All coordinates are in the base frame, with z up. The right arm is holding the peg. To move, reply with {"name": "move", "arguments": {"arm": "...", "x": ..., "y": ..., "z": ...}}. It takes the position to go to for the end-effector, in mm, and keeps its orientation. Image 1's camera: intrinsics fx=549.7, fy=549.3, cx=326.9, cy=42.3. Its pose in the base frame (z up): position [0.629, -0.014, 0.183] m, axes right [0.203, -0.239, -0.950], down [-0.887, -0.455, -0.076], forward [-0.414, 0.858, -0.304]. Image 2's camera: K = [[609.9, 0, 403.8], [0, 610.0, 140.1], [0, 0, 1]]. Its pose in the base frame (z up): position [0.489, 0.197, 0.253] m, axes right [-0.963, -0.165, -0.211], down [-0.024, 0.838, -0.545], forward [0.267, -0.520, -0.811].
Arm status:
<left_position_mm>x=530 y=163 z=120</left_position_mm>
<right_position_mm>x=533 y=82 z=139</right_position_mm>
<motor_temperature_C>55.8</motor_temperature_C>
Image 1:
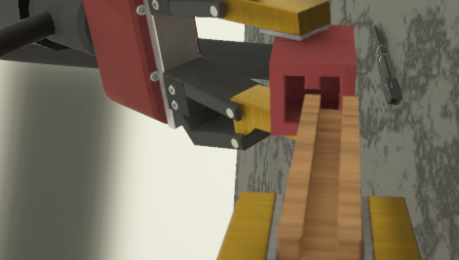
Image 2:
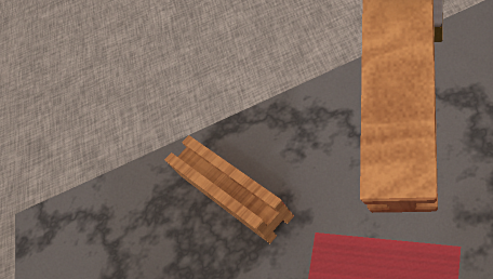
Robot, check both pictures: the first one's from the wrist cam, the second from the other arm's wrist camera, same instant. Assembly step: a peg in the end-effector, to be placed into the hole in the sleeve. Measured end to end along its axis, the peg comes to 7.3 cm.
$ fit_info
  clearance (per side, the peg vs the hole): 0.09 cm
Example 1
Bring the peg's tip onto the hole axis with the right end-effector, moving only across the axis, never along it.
{"name": "move", "arguments": {"arm": "right", "x": 532, "y": 84, "z": 145}}
